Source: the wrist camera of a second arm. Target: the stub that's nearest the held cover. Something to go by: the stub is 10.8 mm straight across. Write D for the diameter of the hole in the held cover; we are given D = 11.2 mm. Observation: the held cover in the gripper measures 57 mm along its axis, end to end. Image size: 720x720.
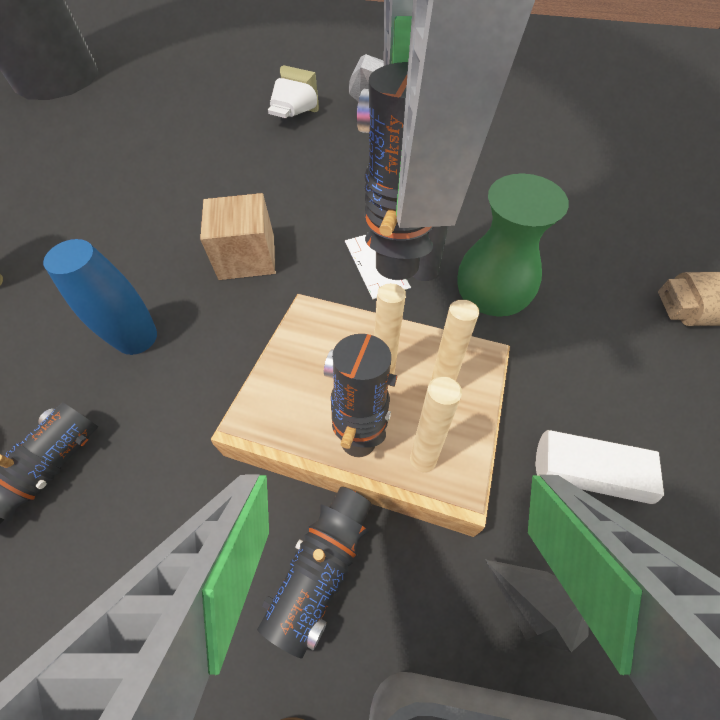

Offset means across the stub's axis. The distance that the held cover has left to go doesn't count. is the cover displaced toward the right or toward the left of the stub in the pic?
toward the right
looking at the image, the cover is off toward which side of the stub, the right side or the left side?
the right side
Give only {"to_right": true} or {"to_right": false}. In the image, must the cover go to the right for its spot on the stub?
{"to_right": false}
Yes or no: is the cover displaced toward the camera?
Yes
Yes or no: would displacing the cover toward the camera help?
No
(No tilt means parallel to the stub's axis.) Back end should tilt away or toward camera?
away
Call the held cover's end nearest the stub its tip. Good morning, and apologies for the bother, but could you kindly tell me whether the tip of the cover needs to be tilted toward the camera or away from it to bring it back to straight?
Toward
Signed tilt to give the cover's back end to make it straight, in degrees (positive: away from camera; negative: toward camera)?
+3°
